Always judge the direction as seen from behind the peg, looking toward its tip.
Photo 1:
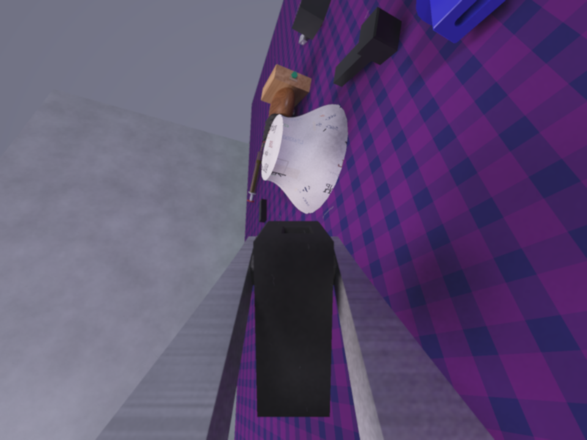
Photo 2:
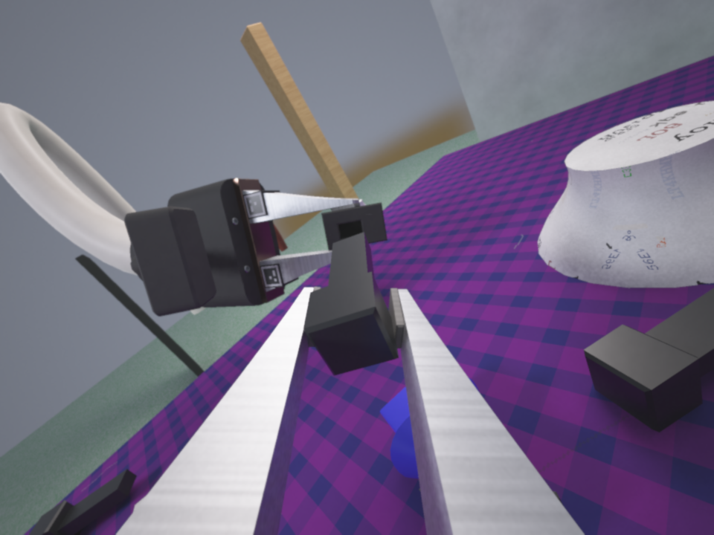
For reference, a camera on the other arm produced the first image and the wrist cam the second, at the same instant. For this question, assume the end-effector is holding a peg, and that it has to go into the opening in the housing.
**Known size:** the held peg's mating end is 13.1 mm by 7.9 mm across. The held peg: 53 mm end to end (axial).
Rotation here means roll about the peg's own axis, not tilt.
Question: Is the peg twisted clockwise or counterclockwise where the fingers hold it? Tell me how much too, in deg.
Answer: Counterclockwise, 22.2°
